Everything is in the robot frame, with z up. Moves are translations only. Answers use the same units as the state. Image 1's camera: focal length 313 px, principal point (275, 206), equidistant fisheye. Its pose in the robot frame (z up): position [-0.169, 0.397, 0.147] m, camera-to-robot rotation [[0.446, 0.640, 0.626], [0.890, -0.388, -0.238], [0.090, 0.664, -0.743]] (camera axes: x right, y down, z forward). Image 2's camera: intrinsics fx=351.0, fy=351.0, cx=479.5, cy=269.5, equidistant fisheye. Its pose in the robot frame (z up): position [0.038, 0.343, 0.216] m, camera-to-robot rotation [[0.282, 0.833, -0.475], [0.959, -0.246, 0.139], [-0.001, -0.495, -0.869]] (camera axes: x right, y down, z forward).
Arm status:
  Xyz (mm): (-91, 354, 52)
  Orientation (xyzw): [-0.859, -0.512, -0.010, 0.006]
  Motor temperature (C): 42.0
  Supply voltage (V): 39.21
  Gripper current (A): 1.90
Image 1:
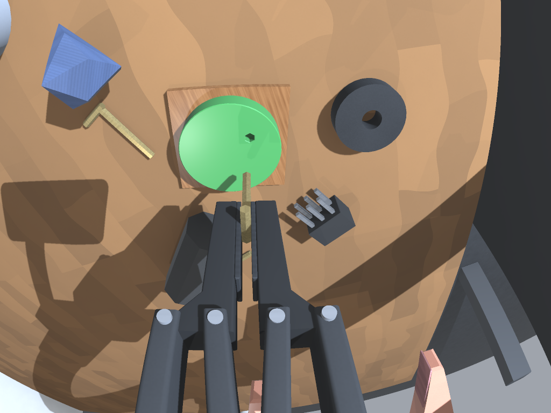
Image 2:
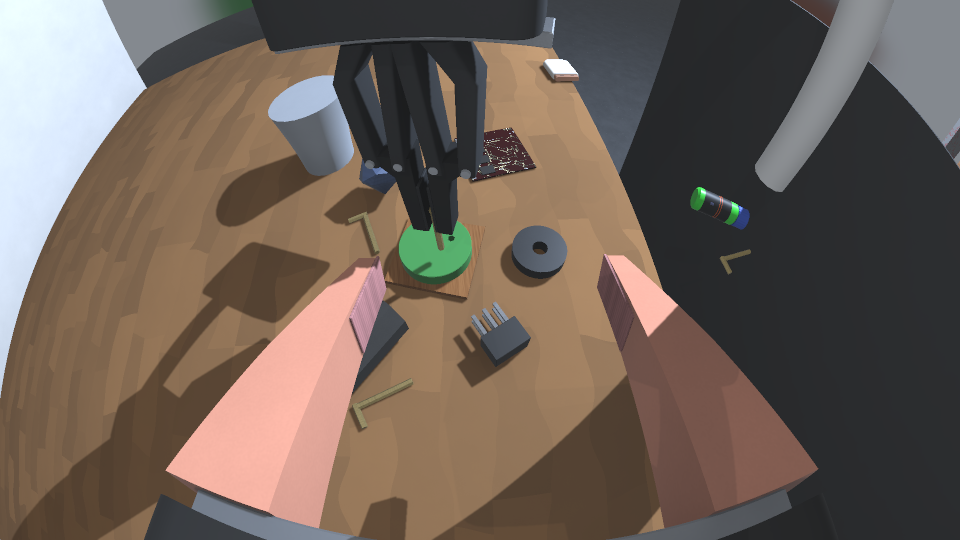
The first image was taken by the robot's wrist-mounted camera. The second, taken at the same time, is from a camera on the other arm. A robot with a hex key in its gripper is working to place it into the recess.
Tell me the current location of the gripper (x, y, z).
(-91, 354, 52)
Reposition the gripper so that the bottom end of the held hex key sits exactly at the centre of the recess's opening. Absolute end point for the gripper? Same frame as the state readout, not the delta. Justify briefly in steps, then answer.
Now at (-91, 354, 52)
Move by (-13, 9, -9)
x: -91 - 13 = -104
y: 354 + 9 = 363
z: 52 - 9 = 43
Answer: (-104, 363, 43)
